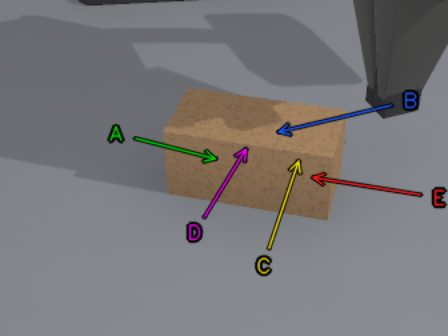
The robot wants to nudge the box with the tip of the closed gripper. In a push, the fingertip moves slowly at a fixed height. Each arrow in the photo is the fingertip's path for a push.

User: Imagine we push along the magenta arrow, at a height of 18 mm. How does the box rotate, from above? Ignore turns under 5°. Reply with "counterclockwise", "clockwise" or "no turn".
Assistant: clockwise
